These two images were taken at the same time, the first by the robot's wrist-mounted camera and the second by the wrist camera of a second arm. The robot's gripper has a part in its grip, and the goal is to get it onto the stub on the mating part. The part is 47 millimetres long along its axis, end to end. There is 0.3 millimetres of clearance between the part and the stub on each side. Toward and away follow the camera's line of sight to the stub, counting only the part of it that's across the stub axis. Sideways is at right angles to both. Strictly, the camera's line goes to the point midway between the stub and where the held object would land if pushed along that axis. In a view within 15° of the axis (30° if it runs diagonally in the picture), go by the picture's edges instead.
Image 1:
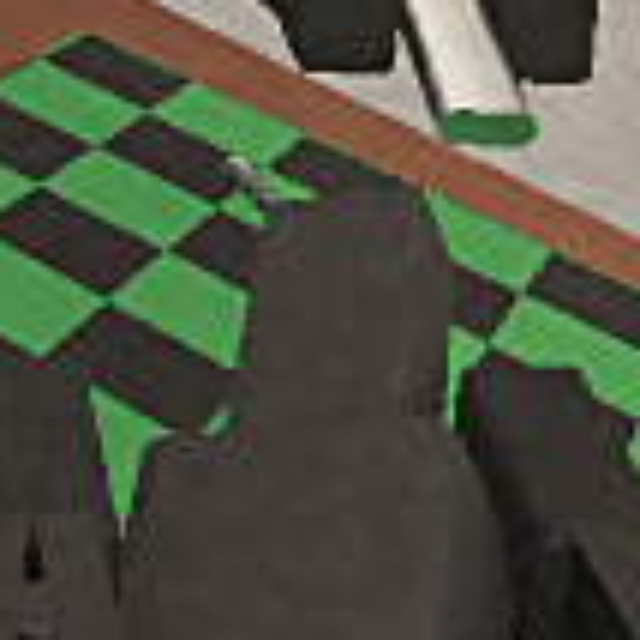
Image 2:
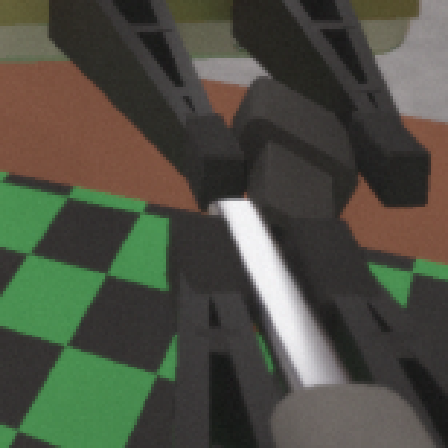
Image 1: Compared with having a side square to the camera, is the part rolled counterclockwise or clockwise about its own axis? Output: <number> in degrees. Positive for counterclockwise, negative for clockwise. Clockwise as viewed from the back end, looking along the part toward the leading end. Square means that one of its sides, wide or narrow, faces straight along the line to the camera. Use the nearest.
25

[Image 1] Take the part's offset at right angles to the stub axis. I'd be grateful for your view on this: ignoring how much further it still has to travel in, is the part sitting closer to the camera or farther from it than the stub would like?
farther

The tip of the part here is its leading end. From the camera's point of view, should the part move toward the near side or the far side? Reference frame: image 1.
Toward the near side.

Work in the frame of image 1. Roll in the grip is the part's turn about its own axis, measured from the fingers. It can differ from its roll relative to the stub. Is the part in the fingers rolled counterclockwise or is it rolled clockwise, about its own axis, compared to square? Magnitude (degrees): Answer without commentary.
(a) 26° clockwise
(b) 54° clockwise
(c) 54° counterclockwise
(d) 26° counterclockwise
d

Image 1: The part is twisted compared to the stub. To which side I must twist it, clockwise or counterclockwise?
Clockwise

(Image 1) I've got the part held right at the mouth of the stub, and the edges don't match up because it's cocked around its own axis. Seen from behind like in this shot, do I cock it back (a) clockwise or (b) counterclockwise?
a

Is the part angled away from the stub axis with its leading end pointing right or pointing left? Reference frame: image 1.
Right

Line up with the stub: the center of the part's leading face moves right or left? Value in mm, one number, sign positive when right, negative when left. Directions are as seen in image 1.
10.4

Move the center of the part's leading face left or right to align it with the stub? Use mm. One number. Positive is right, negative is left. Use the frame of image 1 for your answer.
10.4
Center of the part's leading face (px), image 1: [359, 233]
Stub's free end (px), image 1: [487, 128]
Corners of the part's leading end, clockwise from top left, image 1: [264, 201], [421, 179], [457, 267], [300, 285]
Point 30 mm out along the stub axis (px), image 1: [632, 494]
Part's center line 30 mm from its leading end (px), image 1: [312, 600]
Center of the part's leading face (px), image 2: [289, 246]
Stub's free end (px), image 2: [233, 212]
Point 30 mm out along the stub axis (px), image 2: [192, 127]
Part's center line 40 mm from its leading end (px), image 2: [289, 139]
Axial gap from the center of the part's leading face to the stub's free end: 3.6 mm
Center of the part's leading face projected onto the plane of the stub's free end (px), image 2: [297, 259]
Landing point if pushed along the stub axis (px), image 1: [349, 197]

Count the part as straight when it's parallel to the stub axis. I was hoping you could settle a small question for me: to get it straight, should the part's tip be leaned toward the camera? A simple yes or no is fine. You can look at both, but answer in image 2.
No

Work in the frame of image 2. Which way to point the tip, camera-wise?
Away from the camera.
